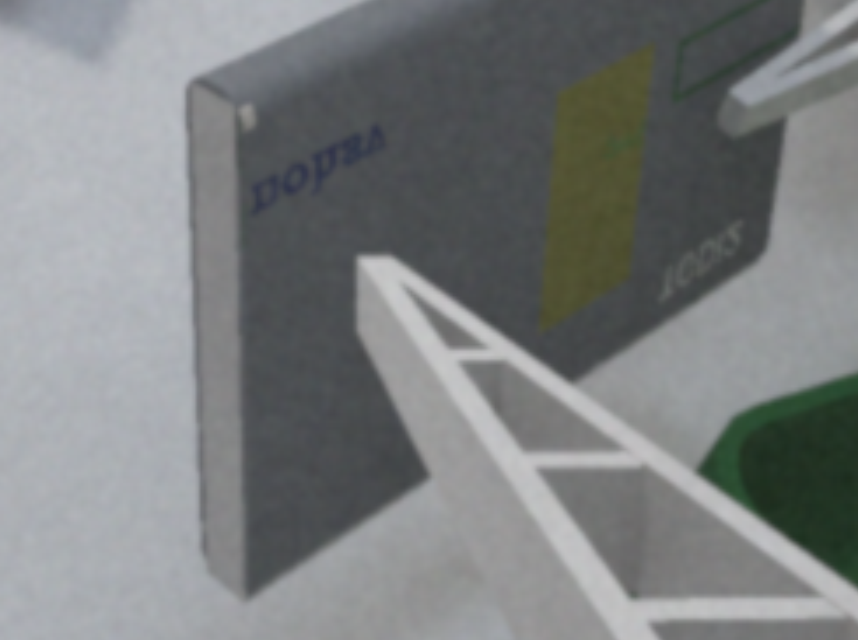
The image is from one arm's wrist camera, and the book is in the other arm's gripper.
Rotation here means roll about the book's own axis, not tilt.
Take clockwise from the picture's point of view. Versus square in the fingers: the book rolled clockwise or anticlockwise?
anticlockwise
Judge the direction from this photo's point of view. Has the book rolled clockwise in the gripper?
no
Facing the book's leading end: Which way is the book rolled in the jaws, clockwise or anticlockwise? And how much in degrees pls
anticlockwise, 19 deg
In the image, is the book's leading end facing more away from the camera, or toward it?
toward
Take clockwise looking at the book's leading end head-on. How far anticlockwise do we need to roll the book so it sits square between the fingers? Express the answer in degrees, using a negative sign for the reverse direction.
-19
